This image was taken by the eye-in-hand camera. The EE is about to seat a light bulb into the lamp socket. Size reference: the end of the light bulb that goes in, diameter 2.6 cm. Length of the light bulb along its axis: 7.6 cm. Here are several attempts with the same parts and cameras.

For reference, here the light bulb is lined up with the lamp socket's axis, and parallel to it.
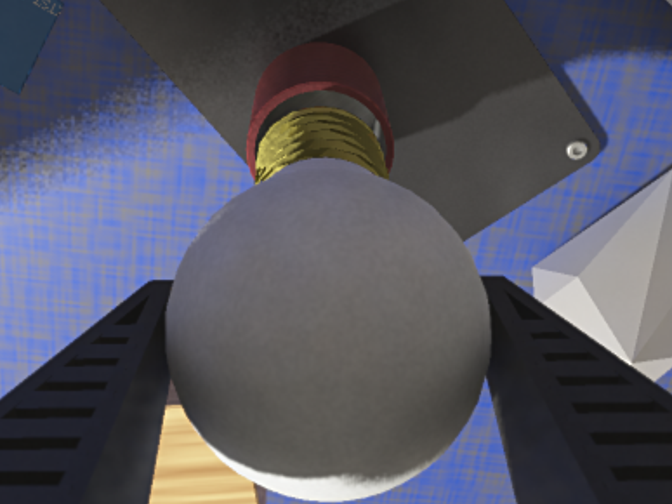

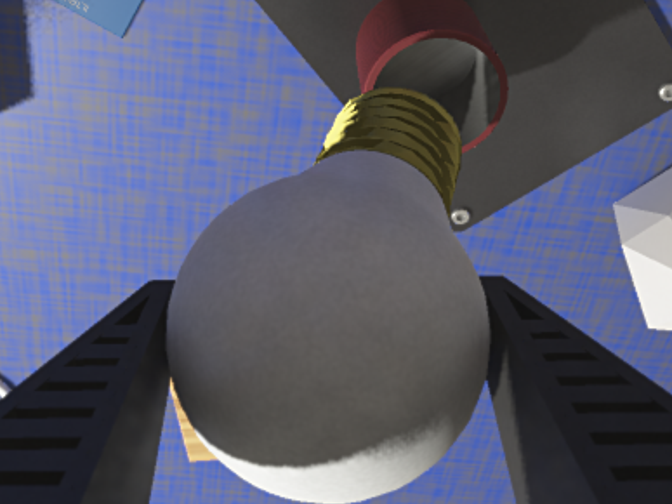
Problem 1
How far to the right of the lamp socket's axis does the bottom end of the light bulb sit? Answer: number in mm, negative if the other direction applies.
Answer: -9.7
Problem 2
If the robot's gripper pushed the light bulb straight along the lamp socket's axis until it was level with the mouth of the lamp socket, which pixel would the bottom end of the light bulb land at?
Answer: [389, 105]
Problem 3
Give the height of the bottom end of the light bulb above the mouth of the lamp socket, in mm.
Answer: 16.5 mm

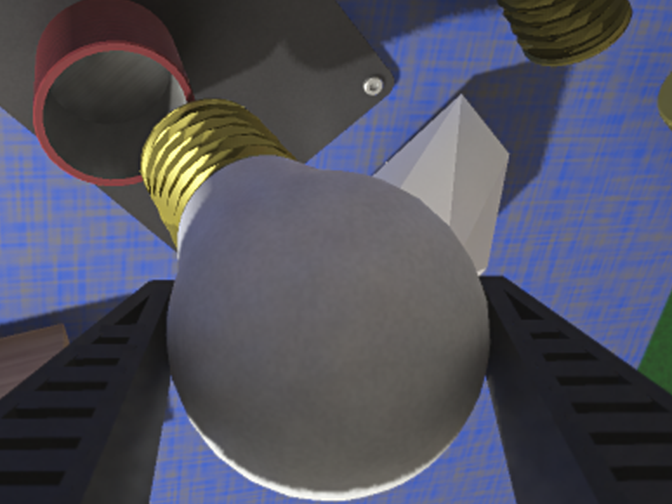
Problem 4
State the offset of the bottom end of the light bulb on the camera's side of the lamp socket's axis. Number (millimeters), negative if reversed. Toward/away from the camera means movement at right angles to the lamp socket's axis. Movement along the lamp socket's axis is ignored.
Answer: -9.1
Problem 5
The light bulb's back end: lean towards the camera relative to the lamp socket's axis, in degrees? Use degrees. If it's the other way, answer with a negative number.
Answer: -2
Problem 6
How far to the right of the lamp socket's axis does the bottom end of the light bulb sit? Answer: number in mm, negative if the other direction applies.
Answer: 14.2
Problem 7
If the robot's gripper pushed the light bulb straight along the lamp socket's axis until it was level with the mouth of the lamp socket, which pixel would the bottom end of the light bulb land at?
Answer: [198, 140]
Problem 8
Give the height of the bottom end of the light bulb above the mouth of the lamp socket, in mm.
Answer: 6.9 mm

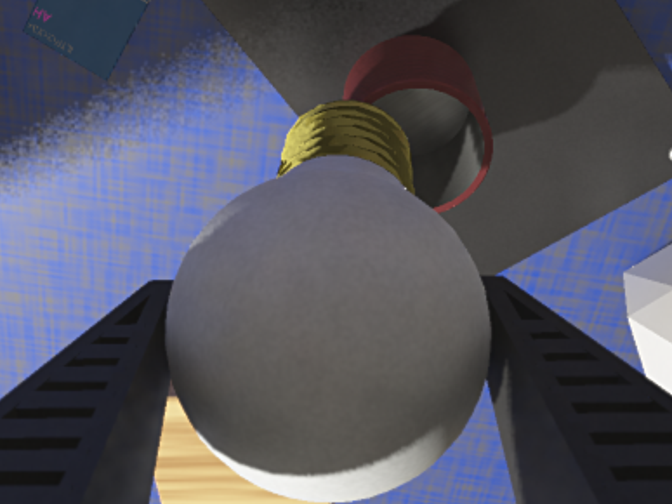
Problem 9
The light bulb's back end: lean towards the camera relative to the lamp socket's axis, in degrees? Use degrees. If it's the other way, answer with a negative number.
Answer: 0
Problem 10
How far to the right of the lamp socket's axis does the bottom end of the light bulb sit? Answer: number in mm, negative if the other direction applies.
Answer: -13.5
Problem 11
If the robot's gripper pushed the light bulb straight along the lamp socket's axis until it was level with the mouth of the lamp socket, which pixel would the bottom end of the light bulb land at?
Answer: [348, 151]
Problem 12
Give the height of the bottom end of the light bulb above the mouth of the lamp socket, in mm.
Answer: 2.2 mm

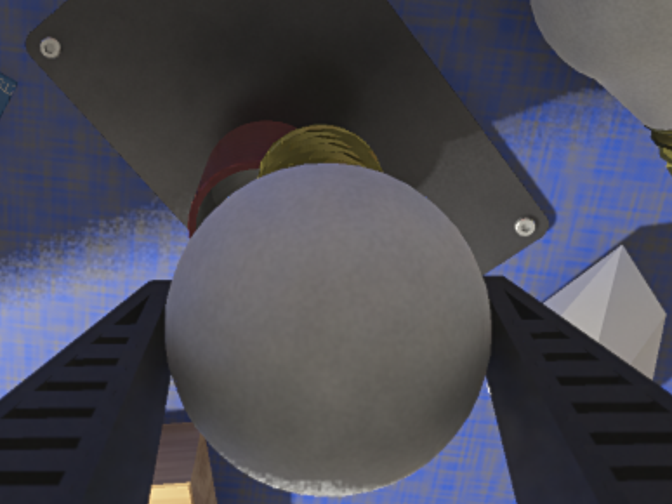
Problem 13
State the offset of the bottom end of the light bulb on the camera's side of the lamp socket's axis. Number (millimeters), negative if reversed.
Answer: 11.6
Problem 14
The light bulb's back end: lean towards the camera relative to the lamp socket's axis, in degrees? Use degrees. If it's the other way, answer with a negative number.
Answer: 0
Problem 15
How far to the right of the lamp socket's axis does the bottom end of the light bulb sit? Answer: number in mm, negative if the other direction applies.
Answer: 11.8
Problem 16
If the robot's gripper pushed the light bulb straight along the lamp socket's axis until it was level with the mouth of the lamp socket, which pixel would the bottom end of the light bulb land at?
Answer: [320, 181]
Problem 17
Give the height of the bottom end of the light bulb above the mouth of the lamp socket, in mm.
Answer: 0.2 mm

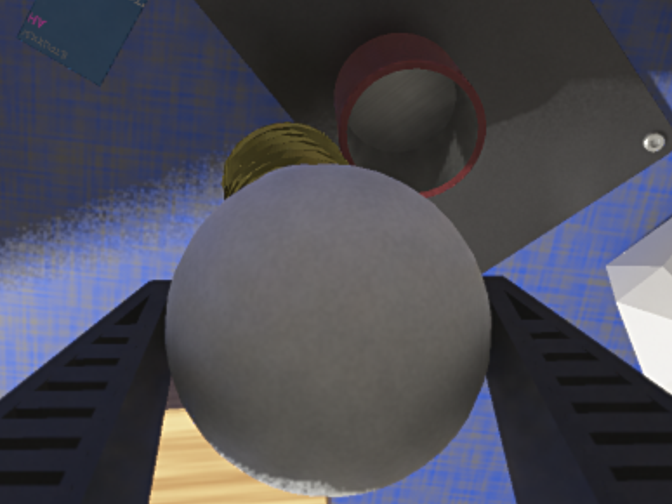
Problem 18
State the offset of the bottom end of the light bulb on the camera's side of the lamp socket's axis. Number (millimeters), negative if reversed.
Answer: -3.2
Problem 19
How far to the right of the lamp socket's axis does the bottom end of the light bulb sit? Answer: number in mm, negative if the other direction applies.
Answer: -27.2
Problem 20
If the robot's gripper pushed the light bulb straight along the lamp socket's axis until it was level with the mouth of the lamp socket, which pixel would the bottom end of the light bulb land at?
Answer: [286, 165]
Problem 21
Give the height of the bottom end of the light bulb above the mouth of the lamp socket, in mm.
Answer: 7.7 mm

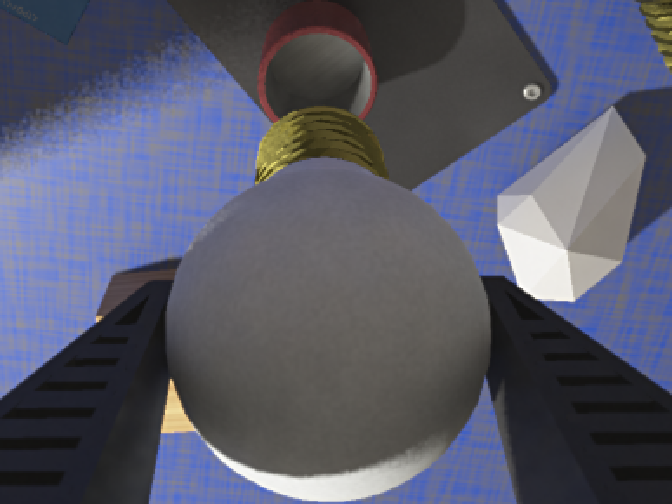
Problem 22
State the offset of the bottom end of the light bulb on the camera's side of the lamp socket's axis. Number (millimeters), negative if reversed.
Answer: -0.1
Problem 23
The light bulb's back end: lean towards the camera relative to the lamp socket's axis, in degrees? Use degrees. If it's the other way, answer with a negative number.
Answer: 0
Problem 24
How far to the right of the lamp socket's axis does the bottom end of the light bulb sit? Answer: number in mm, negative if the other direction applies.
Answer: 0.0
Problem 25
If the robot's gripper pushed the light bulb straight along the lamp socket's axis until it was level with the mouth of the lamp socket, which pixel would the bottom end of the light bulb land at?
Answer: [317, 86]
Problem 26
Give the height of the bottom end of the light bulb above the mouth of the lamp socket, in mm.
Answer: 46.6 mm

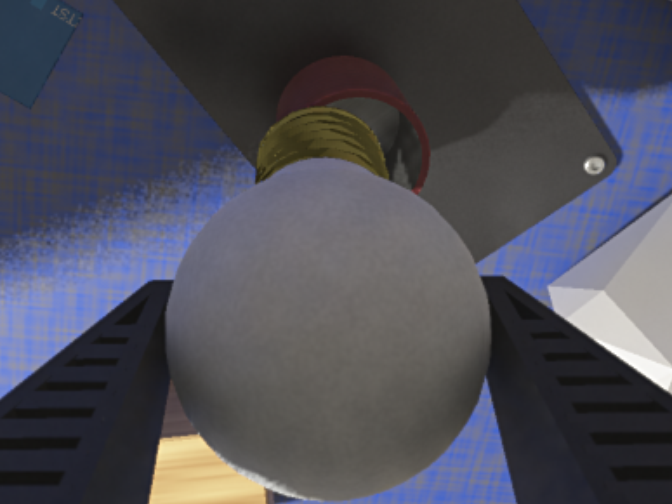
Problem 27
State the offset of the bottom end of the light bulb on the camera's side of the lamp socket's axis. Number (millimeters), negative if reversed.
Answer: 2.5
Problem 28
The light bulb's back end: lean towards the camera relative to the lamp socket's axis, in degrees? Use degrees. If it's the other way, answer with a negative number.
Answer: -3
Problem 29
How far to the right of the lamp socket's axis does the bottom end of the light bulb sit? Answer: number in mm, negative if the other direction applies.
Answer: -6.9
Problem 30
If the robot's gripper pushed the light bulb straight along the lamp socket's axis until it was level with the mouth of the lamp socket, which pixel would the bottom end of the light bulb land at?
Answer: [320, 160]
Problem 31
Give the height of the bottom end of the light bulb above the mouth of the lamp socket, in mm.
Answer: 1.3 mm
